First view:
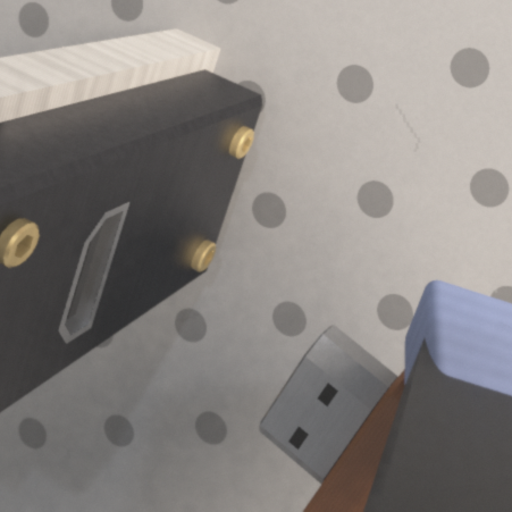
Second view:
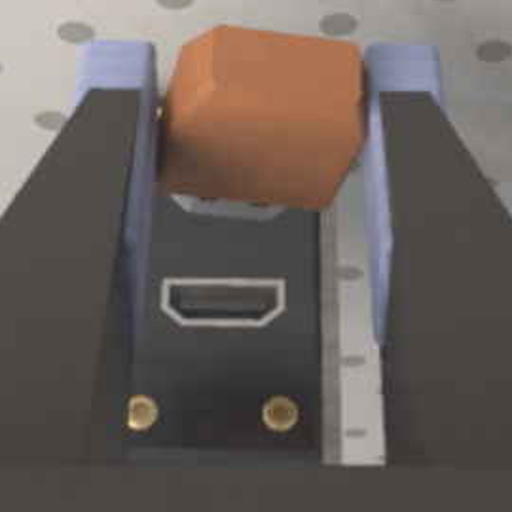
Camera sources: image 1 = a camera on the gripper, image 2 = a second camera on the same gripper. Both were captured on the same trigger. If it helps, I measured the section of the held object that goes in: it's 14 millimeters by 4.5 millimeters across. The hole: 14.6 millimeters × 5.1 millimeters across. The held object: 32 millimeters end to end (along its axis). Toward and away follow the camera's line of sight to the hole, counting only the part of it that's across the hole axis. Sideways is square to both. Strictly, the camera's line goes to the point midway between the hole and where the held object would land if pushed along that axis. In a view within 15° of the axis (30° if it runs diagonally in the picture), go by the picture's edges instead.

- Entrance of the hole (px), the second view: [223, 302]

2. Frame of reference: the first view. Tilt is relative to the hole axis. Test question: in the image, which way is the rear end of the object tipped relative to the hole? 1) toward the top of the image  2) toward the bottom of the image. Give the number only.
2

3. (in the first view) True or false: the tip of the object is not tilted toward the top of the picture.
False
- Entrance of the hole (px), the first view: [91, 276]
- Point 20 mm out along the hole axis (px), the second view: [221, 228]
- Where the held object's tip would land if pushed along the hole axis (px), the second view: [230, 294]

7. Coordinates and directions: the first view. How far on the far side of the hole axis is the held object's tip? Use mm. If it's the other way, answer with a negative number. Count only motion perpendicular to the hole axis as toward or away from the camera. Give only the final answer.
1.5

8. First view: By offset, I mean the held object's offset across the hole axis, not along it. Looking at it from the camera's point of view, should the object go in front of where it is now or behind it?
front
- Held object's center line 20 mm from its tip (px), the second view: [262, 119]
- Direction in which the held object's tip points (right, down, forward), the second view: [-0.22, 0.53, 0.82]
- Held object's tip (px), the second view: [228, 200]
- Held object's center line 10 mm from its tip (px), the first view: [365, 442]
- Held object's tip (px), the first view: [290, 380]
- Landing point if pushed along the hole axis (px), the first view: [95, 279]
